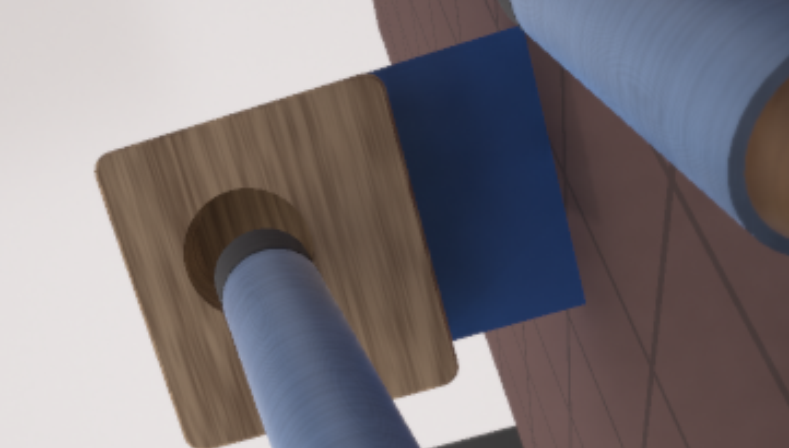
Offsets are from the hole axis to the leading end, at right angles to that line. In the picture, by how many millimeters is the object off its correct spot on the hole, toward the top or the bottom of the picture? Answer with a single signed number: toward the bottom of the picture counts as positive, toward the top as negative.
+1.6 mm

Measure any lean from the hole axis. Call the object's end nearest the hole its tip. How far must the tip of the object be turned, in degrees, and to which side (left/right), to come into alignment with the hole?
13 degrees, right

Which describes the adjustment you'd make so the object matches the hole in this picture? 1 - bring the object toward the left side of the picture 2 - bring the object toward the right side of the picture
1

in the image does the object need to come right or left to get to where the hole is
left

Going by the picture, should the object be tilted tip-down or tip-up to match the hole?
tip-down
